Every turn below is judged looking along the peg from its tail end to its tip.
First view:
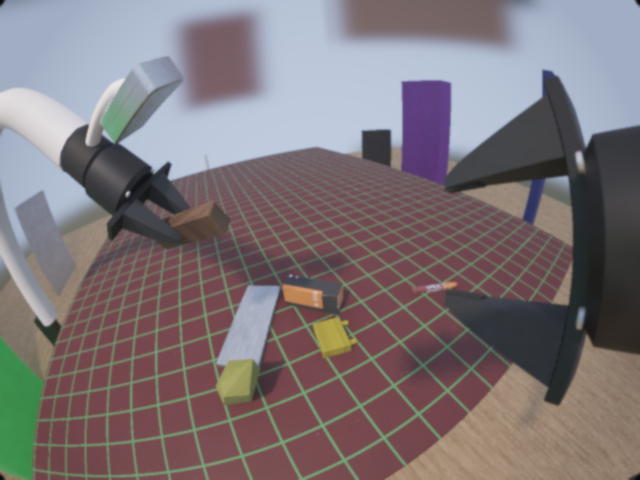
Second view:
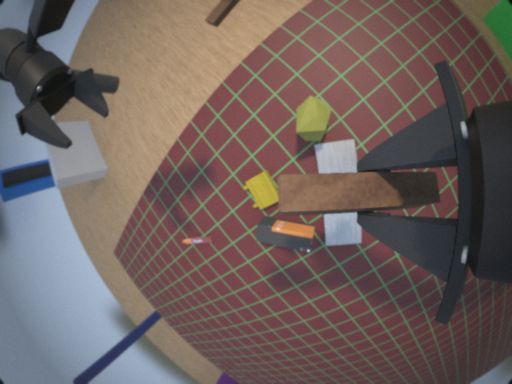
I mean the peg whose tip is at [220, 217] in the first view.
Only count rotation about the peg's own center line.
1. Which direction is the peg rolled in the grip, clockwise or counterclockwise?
Clockwise

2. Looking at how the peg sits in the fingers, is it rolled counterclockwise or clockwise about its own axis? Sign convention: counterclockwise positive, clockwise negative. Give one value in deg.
-10.4
